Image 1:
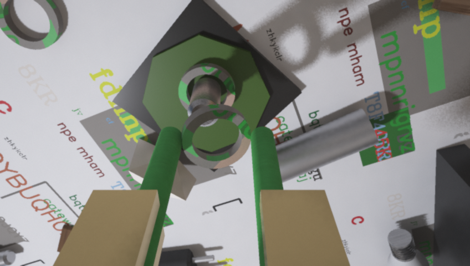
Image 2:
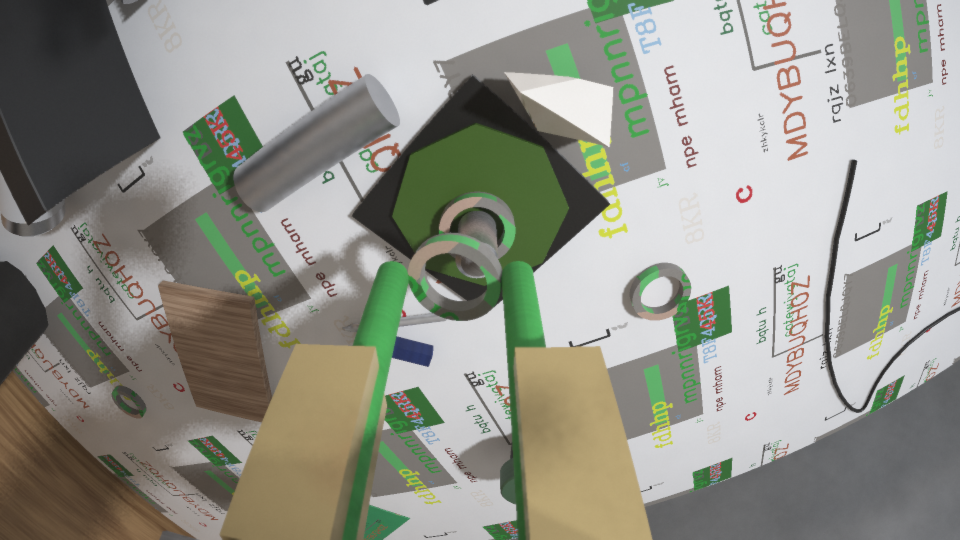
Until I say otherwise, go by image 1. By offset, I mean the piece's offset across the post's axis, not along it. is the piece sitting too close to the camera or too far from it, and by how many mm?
too far from the camera, 2 mm
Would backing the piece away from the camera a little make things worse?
Yes
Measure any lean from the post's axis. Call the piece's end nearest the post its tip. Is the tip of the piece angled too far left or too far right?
Too far left
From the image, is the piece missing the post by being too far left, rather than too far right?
No
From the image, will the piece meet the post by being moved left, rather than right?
Yes
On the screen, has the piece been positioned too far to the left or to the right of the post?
It has been positioned too far to the right.
